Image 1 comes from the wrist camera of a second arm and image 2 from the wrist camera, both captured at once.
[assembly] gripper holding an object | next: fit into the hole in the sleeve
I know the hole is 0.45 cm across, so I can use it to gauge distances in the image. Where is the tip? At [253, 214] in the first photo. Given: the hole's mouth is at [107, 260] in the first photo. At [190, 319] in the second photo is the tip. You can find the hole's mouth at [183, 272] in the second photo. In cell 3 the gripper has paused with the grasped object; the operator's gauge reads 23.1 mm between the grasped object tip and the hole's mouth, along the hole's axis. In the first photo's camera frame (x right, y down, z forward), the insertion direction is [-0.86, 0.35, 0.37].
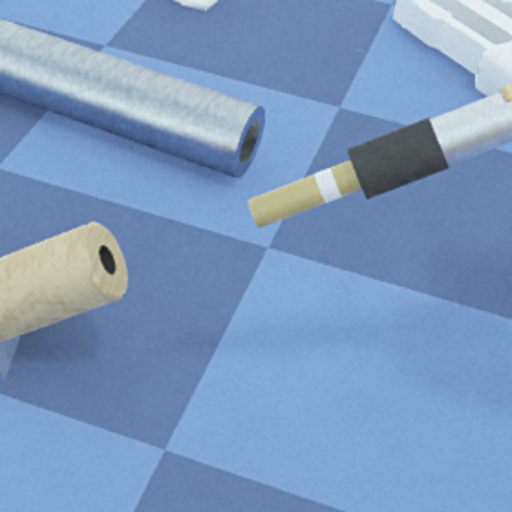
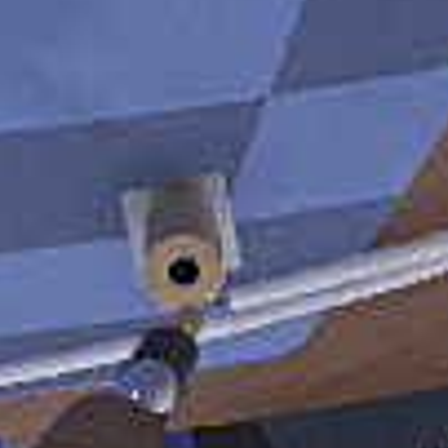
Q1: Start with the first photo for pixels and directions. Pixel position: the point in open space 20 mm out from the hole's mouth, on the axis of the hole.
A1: [230, 213]

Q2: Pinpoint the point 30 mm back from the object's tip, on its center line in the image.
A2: [463, 133]

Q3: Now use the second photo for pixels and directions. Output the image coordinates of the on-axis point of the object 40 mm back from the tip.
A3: [122, 427]

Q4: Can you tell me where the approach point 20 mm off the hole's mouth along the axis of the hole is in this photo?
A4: [186, 319]

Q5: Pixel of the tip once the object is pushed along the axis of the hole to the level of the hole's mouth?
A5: [186, 264]

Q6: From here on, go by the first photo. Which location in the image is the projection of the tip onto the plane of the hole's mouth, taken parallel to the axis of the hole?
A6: [110, 267]

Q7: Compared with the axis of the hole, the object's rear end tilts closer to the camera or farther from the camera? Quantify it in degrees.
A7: Farther, 12°

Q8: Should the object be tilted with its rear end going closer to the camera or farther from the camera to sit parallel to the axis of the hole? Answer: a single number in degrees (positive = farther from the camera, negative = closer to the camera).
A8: -12

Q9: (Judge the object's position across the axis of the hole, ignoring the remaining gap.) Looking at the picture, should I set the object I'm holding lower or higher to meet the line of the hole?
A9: higher

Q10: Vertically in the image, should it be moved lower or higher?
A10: Higher

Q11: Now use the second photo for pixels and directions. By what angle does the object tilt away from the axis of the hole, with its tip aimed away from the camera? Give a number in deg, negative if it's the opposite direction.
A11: +4

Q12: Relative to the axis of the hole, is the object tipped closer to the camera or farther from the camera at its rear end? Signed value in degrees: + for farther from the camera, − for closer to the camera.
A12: -4

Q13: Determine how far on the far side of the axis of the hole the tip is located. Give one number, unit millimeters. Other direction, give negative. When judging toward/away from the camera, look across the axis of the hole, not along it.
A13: -1.1

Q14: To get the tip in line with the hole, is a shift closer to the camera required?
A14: No
